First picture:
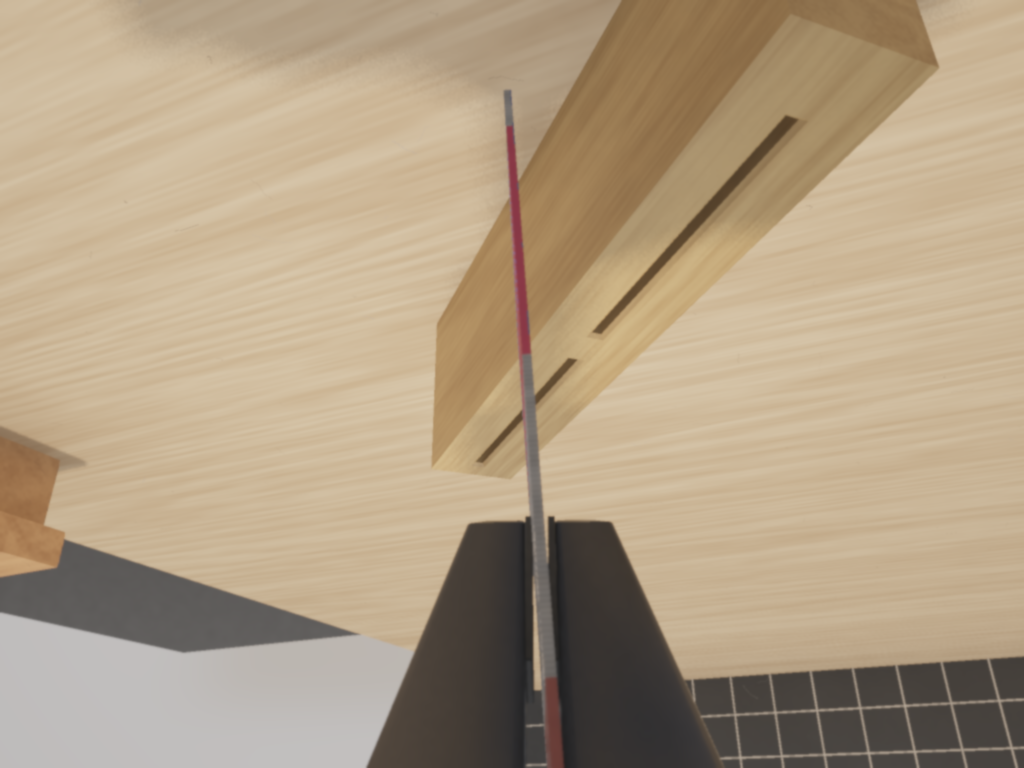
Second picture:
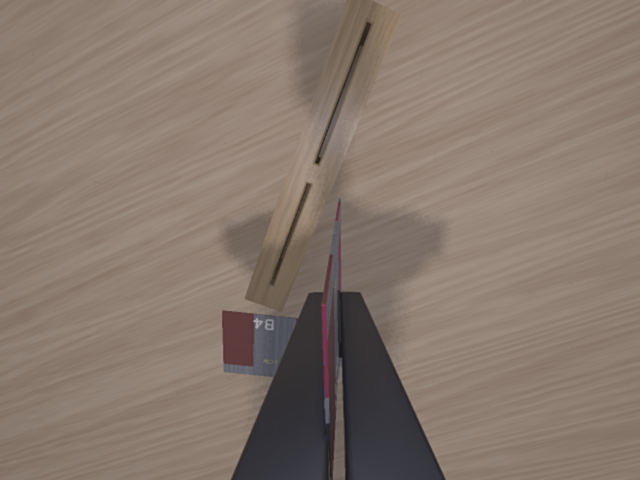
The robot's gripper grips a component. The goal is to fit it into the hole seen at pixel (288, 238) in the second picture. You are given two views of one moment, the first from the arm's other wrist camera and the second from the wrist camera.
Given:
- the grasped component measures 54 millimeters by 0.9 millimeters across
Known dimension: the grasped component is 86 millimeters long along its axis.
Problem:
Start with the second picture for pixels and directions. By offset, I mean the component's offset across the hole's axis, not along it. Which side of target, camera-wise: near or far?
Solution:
Far.
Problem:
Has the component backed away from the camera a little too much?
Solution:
Yes
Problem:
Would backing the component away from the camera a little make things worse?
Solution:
Yes
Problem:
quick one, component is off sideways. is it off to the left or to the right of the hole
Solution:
to the right
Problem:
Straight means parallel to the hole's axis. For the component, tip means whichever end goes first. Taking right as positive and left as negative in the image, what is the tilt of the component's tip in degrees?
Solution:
2.6°
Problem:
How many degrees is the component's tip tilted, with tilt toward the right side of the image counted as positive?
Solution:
2.6°
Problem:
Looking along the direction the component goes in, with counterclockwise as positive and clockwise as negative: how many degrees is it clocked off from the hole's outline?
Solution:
22.9°
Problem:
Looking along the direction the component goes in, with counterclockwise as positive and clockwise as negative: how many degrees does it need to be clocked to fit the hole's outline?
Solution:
-22.9°
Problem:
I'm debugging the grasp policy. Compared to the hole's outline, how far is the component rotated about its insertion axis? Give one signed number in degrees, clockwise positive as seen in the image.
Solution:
-22.9°
